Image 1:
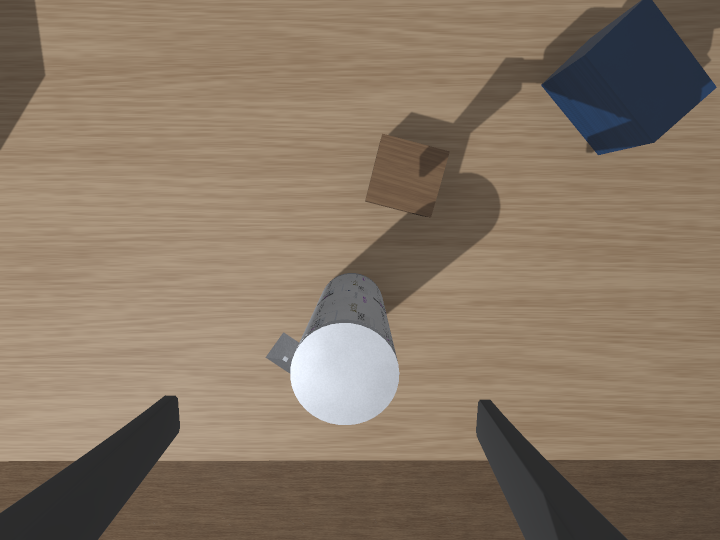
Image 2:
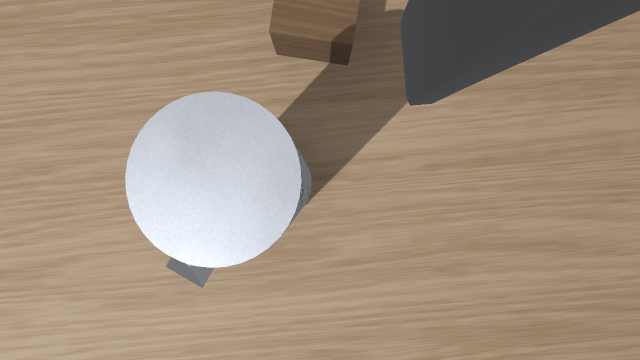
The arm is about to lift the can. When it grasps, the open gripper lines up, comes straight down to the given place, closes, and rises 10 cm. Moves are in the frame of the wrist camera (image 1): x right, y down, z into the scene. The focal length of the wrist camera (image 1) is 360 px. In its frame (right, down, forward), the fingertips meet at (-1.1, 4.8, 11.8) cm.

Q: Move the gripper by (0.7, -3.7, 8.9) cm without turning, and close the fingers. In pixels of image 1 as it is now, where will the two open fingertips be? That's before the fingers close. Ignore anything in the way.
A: (268, 287) and (438, 289)

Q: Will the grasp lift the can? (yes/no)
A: no
